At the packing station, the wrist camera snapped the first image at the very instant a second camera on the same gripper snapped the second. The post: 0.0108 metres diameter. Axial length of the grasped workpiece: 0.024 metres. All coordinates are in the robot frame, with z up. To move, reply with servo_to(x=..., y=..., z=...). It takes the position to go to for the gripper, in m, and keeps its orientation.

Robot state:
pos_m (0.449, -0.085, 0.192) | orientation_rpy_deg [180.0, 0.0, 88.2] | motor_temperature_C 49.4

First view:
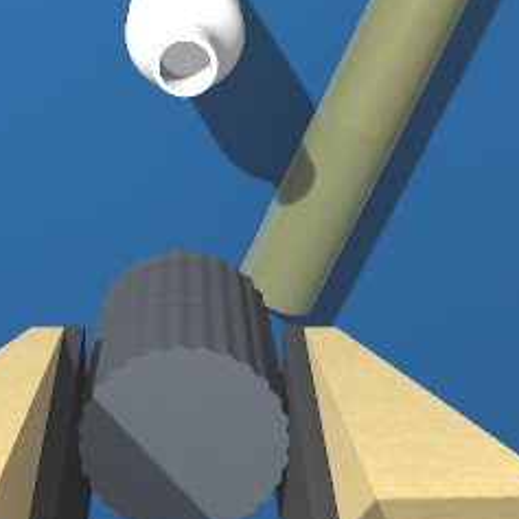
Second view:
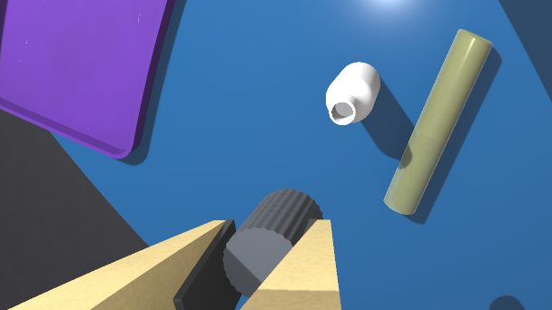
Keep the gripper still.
servo_to(x=0.449, y=-0.085, z=0.192)
